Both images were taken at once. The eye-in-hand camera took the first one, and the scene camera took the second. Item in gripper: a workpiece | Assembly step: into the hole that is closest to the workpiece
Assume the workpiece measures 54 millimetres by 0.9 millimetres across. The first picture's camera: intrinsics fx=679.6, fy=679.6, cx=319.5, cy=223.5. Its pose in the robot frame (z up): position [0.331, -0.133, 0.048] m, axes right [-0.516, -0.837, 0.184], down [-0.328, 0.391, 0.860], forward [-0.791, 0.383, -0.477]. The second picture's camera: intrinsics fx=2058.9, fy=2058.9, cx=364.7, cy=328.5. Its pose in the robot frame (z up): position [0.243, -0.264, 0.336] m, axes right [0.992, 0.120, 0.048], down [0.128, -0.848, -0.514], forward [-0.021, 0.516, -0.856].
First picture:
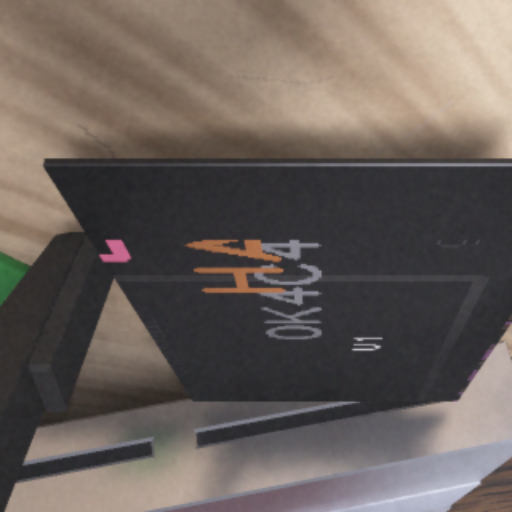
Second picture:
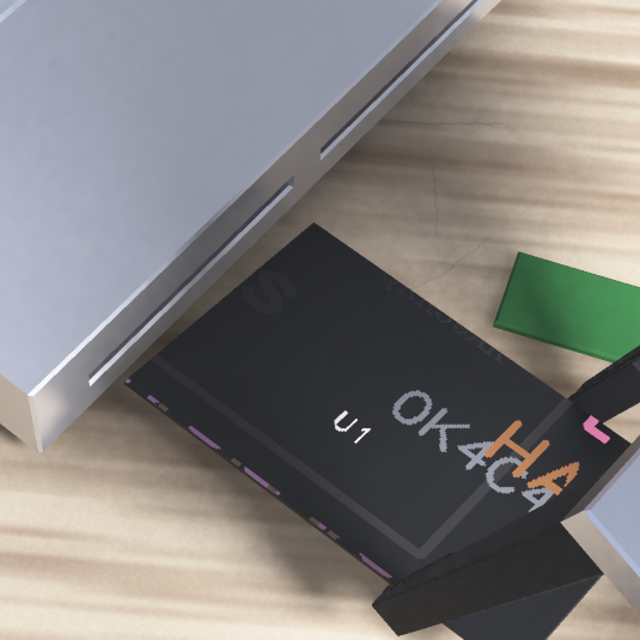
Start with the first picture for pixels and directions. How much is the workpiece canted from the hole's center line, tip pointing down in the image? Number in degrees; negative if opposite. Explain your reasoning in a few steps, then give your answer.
Tip at [325, 399]
50 mm back along its center line: [327, 306]
If it were straight, that would be at [327, 306]
The difference has a component of 0.0 px down in the image
At about 6.67 px/mm, that's 0.0 / 6.67 = 0.0 mm
Its rear end leans asin(0.0 / 50) = 0° that way
Final answer: 0
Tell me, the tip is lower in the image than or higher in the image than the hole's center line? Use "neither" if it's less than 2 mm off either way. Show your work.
Tip at [325, 399], hole at [328, 413]
Gap along the axis ≈ 6.3 mm
Pushed straight in, it lands at [324, 407]
Its miss has a component of 6.9 px up in the image
Scale that way ≈ 4.75 px/mm
Offset = 6.9 / 4.75 = 1.5 mm
Final answer: neither
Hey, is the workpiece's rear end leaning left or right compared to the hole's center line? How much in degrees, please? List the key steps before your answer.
Tip at [325, 399]
50 mm back along its center line: [327, 306]
If it were straight, that would be at [327, 306]
The difference has a component of 0.0 px left
At about 7.15 px/mm, that's 0.0 / 7.15 = 0.0 mm
Its rear end leans asin(0.0 / 50) = 0° that way
Final answer: 0°
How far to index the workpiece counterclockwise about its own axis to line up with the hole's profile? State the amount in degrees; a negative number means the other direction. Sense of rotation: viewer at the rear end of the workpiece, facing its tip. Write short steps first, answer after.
Across its tip, its midline runs from [199, 399] to [450, 399]
Matched to the hole, that would run from [199, 422] to [446, 376]
So it's rolled about 11° clockwise
Final answer: 11
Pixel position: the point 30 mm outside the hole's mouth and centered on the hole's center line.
[330, 372]
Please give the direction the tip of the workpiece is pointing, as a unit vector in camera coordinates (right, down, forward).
[0.00, 0.49, 0.87]
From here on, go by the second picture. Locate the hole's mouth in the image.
[194, 277]
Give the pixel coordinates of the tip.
[222, 299]
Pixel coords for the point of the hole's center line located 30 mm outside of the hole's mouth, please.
[320, 368]
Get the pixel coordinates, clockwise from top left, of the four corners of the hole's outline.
[90, 374], [291, 178], [291, 187], [91, 382]
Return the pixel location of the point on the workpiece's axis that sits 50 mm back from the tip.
[437, 455]
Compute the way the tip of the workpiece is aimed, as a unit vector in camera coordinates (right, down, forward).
[-0.78, -0.55, 0.29]
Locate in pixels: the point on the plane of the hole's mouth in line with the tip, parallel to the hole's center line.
[196, 280]
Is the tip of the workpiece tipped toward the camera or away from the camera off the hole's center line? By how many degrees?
0°
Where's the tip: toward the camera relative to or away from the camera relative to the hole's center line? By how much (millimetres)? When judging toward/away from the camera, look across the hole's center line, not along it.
away, 1.6 mm
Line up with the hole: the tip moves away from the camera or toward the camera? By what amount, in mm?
toward, 1.6 mm
